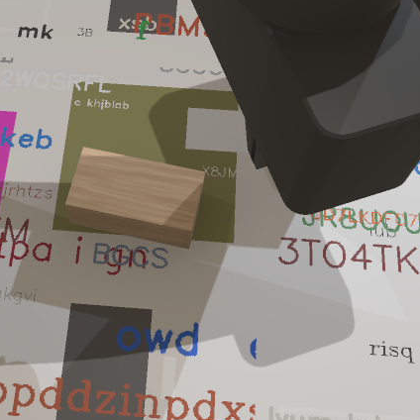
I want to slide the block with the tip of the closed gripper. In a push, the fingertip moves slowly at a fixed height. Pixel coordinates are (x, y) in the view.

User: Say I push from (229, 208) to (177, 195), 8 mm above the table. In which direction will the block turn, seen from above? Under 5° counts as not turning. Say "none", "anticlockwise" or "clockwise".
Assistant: anticlockwise
